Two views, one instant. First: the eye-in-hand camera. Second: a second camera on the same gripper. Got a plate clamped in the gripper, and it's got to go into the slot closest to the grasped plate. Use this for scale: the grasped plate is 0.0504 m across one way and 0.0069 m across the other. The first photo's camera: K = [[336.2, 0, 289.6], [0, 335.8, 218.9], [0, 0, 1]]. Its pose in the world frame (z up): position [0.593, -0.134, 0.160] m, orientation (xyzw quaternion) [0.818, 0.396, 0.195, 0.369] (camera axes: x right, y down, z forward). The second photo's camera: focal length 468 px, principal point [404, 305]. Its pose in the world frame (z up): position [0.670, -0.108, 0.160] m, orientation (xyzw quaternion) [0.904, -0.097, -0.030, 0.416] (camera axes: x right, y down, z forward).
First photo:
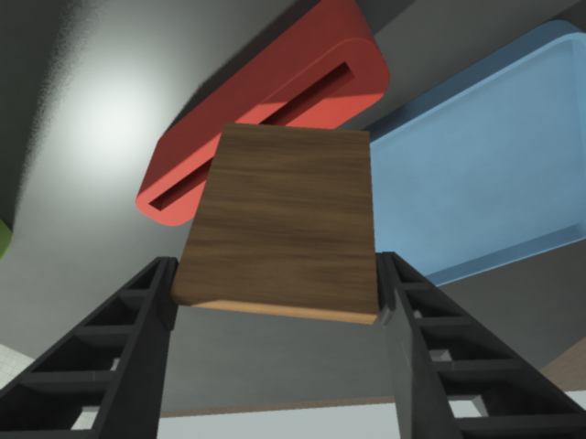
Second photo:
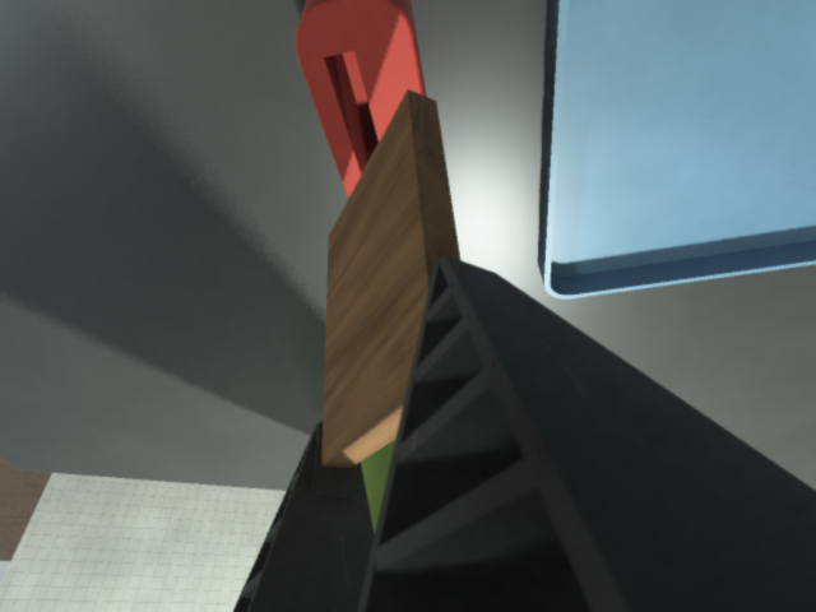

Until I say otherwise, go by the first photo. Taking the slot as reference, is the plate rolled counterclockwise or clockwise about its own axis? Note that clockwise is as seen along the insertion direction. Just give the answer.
Clockwise
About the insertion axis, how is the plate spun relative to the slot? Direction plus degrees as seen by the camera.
CW 37.7°
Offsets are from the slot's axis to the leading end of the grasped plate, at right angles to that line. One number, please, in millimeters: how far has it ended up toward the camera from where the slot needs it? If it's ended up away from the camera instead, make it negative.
-1.7 mm
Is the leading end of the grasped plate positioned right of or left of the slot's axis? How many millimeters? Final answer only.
Right, 1.1 mm
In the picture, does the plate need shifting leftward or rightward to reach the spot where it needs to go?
It needs shifting leftward.
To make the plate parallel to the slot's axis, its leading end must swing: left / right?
Left
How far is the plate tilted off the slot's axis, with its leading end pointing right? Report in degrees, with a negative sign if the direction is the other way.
7.6
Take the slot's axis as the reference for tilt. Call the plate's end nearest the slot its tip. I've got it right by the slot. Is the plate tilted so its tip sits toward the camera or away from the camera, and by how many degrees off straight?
Tip toward the camera, 5.3°
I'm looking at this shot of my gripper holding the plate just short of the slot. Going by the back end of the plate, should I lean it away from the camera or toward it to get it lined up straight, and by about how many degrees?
Toward the camera, 5.3°
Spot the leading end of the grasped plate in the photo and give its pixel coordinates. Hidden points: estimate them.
[296, 134]
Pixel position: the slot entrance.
[291, 110]
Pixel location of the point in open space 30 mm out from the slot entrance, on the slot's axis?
[294, 162]
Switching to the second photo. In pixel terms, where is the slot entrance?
[367, 151]
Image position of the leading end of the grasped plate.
[374, 177]
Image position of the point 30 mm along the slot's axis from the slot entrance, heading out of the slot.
[364, 223]
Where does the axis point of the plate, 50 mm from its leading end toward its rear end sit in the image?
[381, 358]
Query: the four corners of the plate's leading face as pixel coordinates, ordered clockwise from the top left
[407, 88], [436, 100], [351, 240], [328, 234]
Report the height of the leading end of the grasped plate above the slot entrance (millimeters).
12.6 mm
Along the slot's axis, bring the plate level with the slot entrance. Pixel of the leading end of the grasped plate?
[375, 150]
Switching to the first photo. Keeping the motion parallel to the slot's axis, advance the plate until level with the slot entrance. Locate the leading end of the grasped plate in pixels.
[294, 114]
